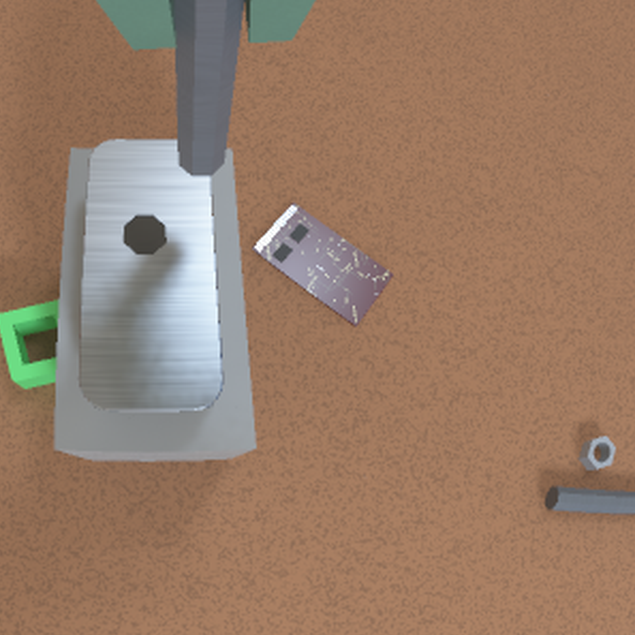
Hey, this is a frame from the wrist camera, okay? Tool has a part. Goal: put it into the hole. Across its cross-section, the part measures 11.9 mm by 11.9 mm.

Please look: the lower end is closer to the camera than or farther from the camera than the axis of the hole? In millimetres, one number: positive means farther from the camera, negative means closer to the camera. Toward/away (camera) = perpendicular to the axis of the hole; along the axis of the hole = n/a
8
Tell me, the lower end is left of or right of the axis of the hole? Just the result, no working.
Right
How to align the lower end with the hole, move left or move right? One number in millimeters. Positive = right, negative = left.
-15
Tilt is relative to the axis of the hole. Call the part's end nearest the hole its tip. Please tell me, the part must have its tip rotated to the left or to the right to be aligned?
To the left.
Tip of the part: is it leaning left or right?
Right.
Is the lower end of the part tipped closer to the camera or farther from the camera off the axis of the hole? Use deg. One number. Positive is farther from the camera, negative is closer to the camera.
5
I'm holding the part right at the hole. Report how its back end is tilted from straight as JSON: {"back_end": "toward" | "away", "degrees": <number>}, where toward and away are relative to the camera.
{"back_end": "toward", "degrees": 5}
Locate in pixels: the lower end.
[201, 155]
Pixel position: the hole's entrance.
[144, 234]
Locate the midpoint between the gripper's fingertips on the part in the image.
[211, 25]
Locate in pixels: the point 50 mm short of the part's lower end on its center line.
[206, 43]
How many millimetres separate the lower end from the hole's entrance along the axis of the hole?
35 mm
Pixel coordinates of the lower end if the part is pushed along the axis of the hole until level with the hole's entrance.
[195, 212]
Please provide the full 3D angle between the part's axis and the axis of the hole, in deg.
5 degrees
